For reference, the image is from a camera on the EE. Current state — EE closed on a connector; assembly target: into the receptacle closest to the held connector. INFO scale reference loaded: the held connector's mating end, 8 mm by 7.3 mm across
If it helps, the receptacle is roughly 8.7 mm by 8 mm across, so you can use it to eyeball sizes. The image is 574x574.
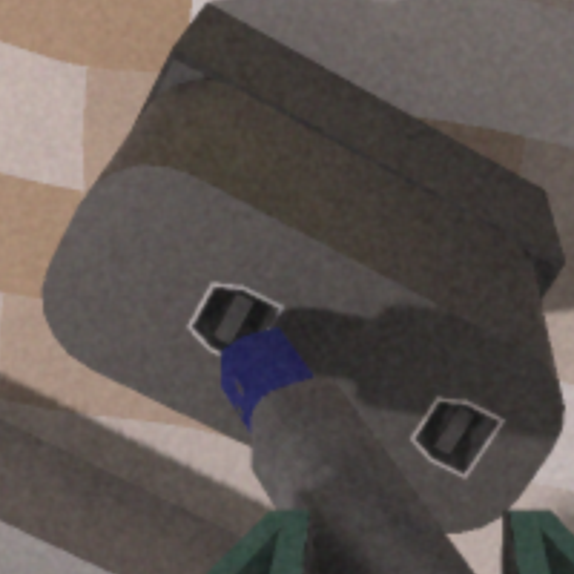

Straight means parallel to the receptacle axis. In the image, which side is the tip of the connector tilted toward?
Left

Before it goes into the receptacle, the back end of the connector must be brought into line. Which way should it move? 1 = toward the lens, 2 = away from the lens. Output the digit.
1

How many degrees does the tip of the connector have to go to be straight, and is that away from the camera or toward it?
9°, away from the camera

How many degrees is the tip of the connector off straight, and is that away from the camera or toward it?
9°, toward the camera

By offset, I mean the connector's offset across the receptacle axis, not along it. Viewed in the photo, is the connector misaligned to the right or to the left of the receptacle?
Right

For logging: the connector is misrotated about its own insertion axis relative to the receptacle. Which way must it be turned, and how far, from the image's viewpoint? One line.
clockwise 30 degrees

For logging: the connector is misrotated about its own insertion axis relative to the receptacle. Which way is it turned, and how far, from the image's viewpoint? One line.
counterclockwise 30 degrees

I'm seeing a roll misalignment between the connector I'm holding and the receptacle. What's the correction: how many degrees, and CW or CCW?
30° CW

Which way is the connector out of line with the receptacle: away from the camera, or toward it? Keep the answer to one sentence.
It is out of line away from the camera.
